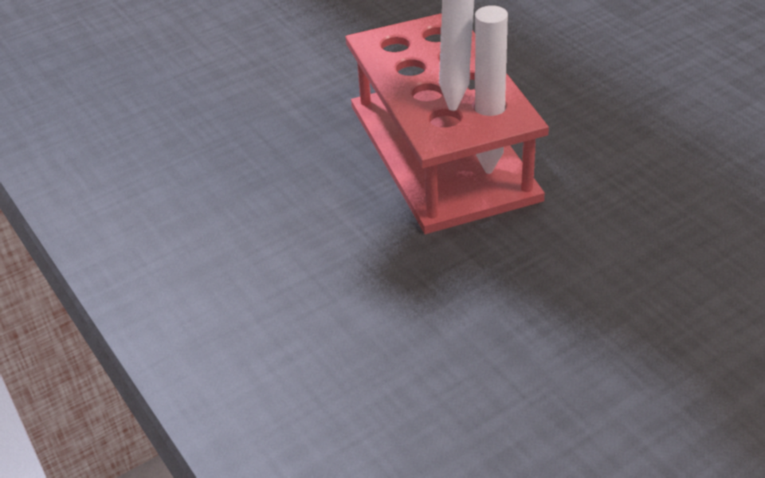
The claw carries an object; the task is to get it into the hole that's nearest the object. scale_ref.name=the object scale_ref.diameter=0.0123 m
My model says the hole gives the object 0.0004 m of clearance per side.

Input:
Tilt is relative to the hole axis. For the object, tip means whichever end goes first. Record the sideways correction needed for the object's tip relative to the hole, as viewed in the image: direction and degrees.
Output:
Right, 3°
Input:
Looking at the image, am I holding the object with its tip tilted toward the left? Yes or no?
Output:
Yes
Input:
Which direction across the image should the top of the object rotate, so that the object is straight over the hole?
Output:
Left
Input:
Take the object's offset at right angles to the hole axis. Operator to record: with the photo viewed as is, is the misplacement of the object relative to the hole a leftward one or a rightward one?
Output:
Rightward
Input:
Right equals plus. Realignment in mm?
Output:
-3.2 mm
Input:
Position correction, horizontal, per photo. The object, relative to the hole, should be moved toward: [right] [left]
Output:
Left
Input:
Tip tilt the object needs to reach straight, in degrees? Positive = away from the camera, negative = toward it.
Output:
+18°
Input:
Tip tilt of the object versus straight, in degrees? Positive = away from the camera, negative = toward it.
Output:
-18°
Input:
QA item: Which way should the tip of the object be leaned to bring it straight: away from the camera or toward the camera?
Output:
The tip should be leaned 18° away from the camera.
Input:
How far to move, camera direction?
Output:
4.3 mm toward the camera.
